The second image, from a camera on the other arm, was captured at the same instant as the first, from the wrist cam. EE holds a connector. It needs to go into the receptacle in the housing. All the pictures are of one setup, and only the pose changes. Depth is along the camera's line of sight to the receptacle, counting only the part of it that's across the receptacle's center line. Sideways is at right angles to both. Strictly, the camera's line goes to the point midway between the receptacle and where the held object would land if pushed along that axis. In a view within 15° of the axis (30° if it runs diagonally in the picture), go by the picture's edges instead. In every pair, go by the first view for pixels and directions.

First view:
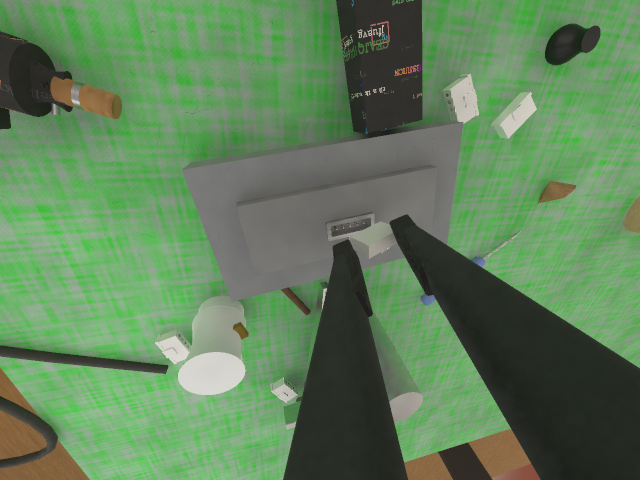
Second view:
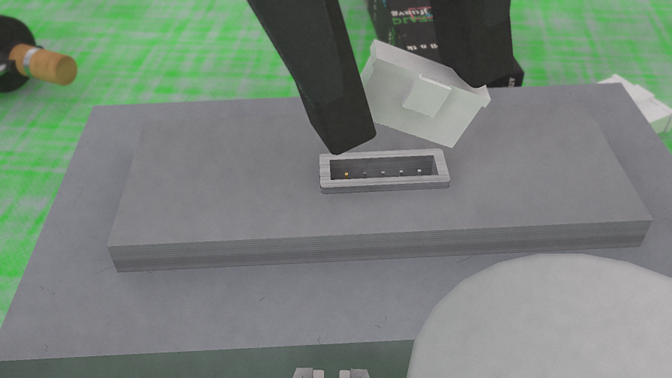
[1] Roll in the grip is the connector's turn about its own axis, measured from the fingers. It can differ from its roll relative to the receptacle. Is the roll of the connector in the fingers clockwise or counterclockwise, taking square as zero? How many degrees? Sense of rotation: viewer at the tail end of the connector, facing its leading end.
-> Clockwise, 26°

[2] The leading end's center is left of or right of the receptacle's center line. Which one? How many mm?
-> Right, 3 mm

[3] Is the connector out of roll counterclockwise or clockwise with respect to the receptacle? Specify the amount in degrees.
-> Clockwise, 2°
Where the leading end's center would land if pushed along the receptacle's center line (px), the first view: (356, 225)
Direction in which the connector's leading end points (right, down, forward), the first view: [-0.61, -0.32, 0.72]

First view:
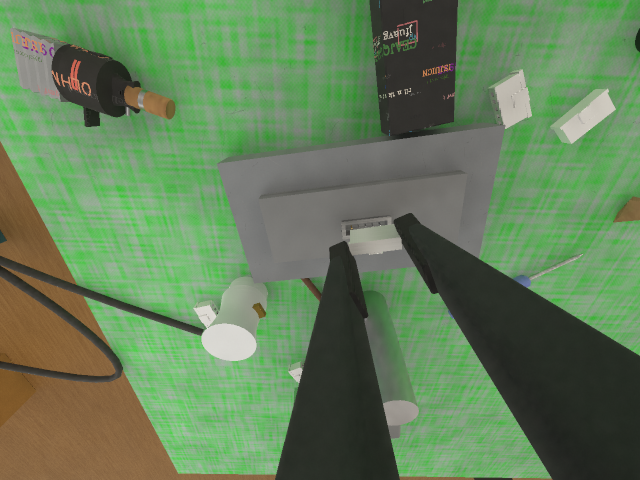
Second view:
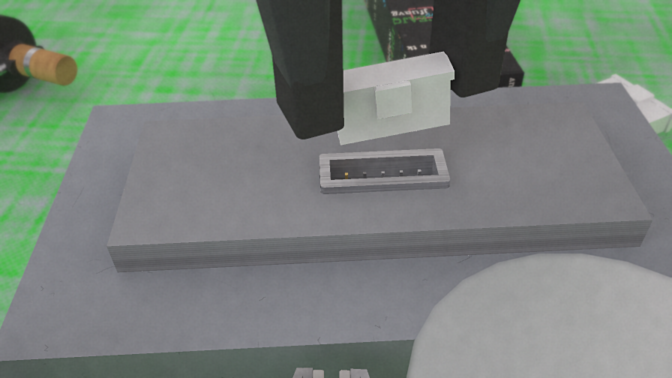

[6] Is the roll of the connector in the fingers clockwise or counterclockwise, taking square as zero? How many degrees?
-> Clockwise, 14°

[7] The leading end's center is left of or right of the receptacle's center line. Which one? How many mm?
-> Right, 2 mm

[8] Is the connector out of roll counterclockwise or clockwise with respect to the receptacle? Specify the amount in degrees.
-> Counterclockwise, 5°
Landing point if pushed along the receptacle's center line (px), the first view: (369, 224)
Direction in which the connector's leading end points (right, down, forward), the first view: [0.10, -0.53, 0.84]

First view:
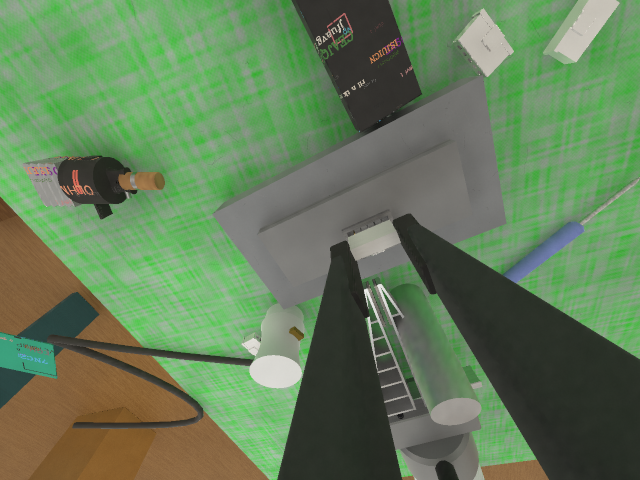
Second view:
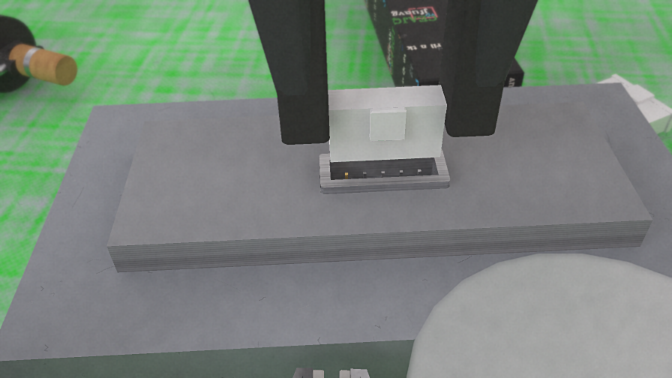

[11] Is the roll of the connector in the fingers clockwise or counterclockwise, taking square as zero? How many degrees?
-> 0°

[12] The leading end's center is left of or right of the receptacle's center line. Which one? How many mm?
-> 0 mm

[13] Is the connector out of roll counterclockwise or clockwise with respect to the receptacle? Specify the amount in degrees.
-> 0°
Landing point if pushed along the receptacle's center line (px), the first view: (368, 229)
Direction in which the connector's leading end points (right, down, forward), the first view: [0.00, -0.47, 0.88]

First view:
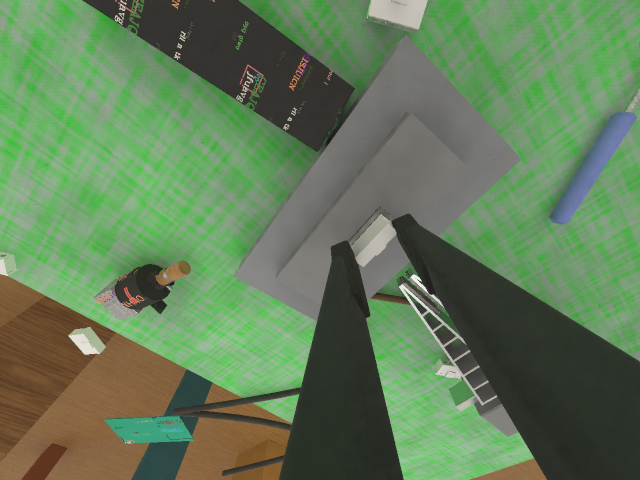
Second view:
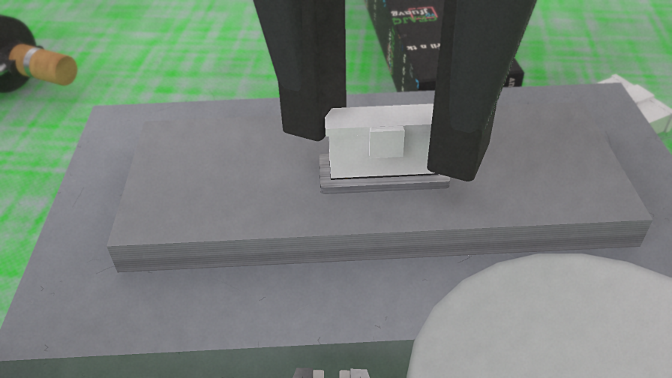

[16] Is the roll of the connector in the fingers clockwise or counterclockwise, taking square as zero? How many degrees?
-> Counterclockwise, 27°

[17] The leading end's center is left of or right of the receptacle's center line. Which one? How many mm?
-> 0 mm

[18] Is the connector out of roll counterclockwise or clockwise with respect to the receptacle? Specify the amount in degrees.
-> 0°
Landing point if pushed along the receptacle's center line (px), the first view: (370, 233)
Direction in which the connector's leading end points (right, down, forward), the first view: [0.00, -0.47, 0.88]
